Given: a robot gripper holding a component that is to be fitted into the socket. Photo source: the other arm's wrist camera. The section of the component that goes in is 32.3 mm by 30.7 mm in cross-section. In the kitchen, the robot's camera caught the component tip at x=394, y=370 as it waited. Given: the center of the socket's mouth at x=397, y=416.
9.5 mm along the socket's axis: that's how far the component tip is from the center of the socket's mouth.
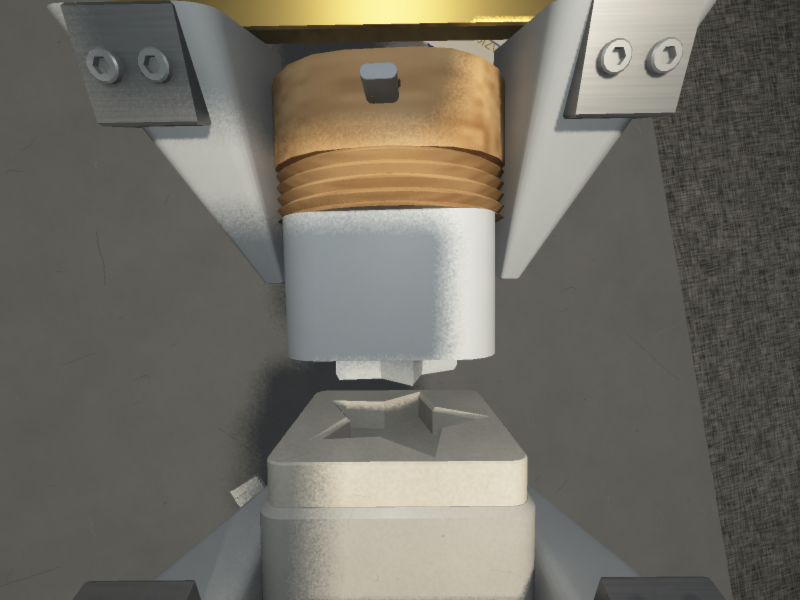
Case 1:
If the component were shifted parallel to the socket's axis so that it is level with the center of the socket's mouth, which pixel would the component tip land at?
x=394, y=404
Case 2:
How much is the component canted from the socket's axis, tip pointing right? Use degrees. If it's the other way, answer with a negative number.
0.8
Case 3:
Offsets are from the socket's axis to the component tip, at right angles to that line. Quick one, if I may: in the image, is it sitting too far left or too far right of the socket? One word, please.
left
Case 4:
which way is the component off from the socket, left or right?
left
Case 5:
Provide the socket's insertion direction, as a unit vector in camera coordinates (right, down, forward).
[0.00, 1.00, 0.06]
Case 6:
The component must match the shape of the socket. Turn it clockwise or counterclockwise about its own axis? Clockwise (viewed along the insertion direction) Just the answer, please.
Counterclockwise
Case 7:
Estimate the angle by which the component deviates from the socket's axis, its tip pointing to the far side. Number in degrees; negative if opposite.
0.7
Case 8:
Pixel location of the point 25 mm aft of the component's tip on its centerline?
x=392, y=277
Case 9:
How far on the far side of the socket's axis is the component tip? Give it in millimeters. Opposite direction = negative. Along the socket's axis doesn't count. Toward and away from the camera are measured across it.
9.5
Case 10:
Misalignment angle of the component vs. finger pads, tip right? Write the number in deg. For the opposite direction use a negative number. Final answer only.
0.0
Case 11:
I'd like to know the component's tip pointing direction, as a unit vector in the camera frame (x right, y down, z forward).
[0.02, 1.00, 0.07]
